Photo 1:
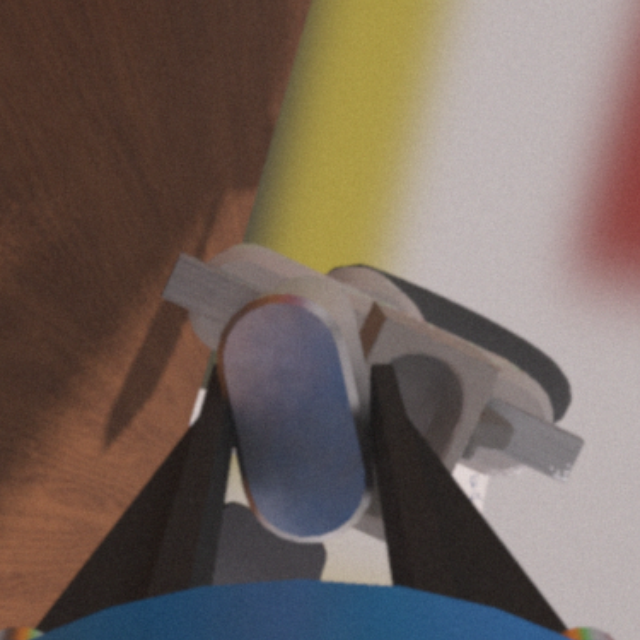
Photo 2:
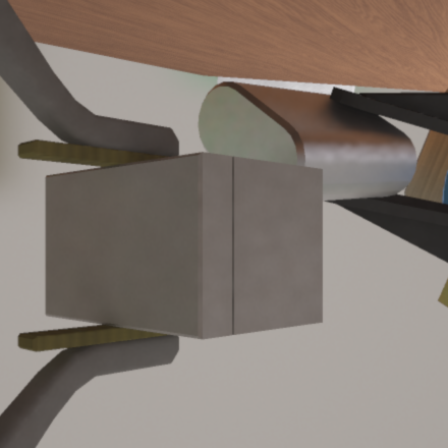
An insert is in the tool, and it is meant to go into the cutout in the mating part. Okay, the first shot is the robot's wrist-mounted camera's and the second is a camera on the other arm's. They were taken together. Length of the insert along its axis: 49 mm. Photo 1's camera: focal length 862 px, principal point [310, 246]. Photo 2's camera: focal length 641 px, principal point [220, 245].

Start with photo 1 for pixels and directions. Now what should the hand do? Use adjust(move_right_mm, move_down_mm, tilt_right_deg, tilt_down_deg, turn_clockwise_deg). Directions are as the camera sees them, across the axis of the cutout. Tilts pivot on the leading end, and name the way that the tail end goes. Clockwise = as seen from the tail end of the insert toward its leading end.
adjust(17.6, 17.7, 5, 2, 37)
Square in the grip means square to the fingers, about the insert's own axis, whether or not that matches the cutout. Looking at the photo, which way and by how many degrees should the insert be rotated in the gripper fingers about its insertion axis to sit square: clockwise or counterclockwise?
clockwise, 13°
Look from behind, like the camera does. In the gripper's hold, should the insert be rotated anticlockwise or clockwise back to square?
It should be rotated clockwise by 13 degrees.
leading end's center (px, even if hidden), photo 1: [317, 364]
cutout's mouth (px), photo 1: [399, 437]
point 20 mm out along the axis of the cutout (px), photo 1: [411, 466]
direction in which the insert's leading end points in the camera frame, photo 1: [0.07, -0.02, 1.00]
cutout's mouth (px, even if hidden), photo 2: [234, 245]
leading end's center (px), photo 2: [244, 140]
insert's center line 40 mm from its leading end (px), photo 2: [346, 144]
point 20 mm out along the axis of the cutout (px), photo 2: [296, 245]
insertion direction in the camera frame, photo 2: [-0.71, 0.00, -0.71]
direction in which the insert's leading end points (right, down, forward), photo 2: [-0.71, 0.09, -0.70]
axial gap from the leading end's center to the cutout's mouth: 12.1 mm
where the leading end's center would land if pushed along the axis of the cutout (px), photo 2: [205, 134]
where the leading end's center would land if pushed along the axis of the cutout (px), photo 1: [316, 353]
